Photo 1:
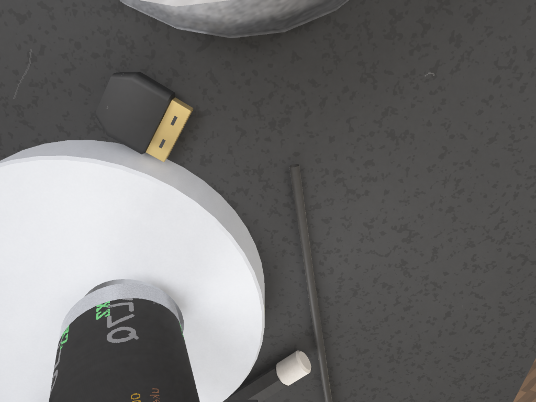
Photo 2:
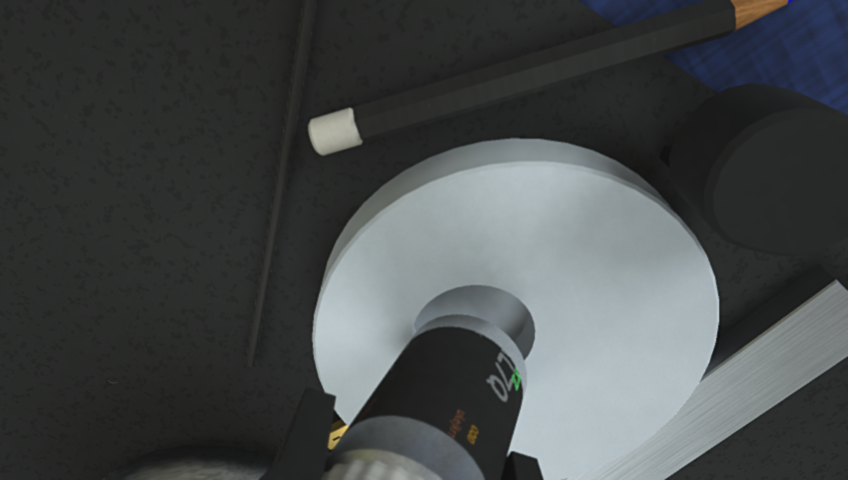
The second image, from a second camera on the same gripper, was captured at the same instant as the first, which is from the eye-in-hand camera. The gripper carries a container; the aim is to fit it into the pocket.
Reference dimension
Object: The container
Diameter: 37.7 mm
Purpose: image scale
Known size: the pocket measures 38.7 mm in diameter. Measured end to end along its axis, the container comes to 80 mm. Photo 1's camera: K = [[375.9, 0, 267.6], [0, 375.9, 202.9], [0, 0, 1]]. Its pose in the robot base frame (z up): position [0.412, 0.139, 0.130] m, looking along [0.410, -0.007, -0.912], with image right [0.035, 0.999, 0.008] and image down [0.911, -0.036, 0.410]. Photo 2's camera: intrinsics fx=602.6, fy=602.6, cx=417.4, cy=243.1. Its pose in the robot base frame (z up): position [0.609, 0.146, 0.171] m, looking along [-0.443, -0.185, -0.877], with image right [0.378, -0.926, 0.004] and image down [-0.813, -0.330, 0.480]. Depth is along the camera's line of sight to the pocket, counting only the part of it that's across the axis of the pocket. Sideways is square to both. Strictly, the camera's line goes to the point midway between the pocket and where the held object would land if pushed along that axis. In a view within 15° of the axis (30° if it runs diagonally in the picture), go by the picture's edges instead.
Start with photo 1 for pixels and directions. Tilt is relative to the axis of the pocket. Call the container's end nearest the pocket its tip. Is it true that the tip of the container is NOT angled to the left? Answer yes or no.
no
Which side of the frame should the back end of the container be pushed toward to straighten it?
Left
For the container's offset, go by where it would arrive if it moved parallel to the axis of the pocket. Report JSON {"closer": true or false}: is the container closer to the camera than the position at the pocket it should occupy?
{"closer": true}
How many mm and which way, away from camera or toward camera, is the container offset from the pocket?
5.3 mm toward the camera.
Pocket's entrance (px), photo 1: (131,322)
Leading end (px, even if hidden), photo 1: (122,325)
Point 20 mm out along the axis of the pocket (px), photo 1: (112,365)
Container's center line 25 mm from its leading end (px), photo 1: (125,383)
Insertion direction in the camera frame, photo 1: [-0.01, -0.41, 0.91]
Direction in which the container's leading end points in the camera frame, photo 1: [-0.36, -0.39, 0.85]
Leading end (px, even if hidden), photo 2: (466,367)
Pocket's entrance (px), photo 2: (473,336)
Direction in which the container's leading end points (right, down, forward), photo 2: [0.31, -0.32, 0.90]
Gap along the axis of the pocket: 8.5 mm
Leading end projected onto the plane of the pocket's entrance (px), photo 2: (464,350)
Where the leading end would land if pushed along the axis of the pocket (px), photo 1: (130,309)
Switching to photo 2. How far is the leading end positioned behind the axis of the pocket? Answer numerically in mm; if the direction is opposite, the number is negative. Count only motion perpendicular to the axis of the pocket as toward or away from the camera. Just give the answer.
4.8
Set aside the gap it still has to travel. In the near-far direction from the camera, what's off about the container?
It's too far from the camera.
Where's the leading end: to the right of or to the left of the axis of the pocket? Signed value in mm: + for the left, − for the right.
3.4
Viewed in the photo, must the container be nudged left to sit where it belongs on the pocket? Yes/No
No
